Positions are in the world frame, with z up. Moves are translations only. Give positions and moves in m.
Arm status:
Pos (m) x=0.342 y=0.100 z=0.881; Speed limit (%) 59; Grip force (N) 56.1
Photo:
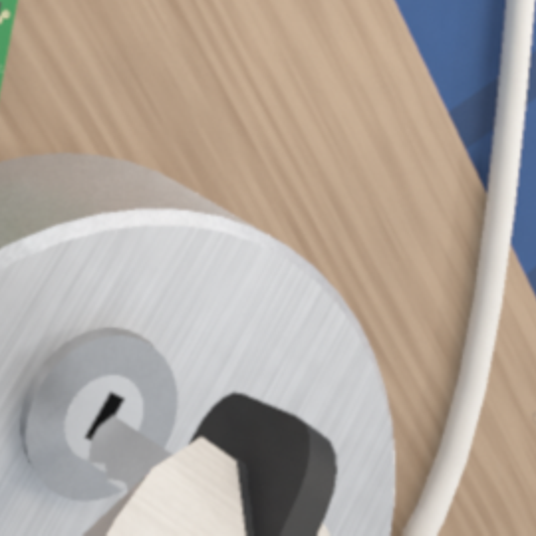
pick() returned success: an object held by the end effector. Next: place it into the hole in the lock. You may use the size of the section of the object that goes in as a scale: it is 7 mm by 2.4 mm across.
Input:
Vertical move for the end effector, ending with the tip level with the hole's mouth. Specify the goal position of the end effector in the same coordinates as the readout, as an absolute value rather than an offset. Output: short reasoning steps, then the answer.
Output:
Now at x=0.342 y=0.100 z=0.881
Move by x=0.000 y=0.000 z=-0.007
x: 0.342 + 0.000 = 0.342
y: 0.100 + 0.000 = 0.100
z: 0.881 - 0.007 = 0.874
Answer: x=0.342 y=0.100 z=0.874
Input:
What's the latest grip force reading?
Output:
56.1 N
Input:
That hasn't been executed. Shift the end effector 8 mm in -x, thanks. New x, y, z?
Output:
x=0.334 y=0.100 z=0.881
